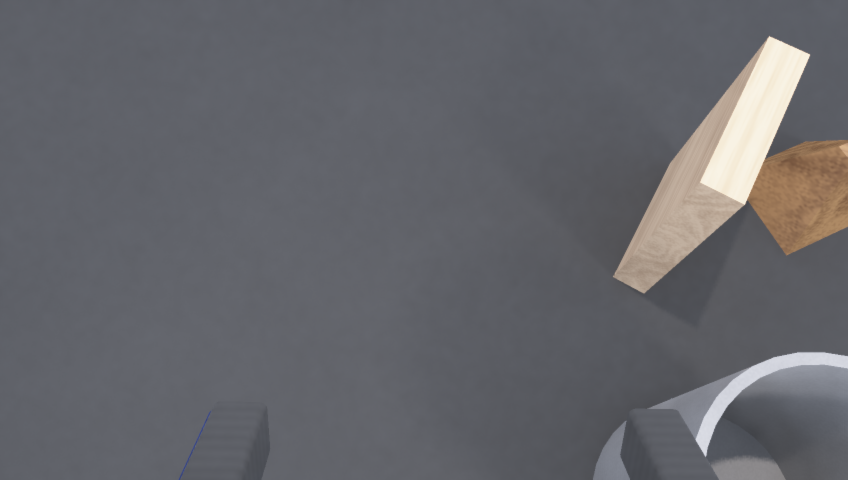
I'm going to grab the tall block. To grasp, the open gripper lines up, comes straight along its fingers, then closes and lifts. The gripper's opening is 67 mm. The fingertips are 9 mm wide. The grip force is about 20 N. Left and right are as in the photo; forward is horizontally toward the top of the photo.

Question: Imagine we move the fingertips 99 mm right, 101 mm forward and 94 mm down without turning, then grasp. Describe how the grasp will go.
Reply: It's held firmly, and lifts cleanly.

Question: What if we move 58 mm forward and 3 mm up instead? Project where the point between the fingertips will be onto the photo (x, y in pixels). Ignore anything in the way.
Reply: [444, 153]

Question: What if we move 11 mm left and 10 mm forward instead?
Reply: [387, 377]

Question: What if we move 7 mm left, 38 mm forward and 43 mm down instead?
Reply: [408, 303]

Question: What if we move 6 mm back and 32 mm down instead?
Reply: [438, 473]

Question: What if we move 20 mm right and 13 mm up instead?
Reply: [570, 425]
